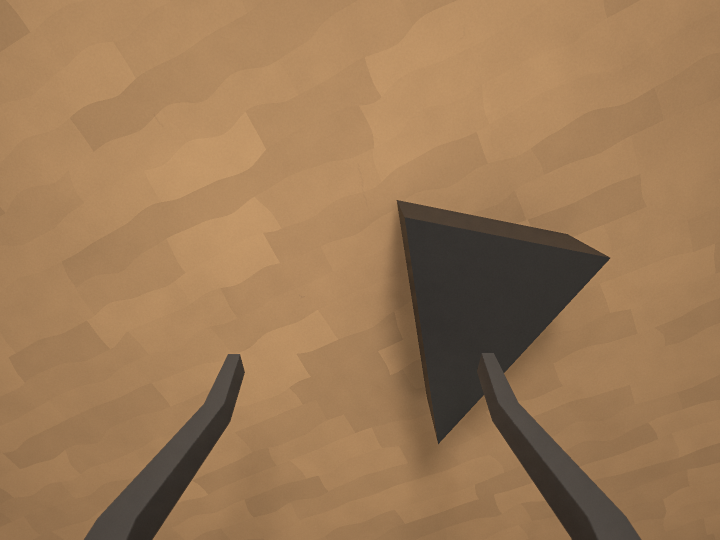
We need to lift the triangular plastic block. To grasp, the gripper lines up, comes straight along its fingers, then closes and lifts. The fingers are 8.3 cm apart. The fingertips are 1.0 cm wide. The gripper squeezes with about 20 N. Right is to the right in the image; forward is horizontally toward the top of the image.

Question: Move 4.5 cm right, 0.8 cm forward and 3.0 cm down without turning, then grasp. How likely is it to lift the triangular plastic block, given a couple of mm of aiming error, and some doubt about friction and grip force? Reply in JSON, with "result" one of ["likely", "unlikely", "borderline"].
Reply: {"result": "likely"}

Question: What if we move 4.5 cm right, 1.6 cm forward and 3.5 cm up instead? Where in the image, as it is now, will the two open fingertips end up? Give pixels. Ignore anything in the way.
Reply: (376, 391) and (704, 390)

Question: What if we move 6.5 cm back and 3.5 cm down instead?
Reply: (276, 435) and (444, 434)
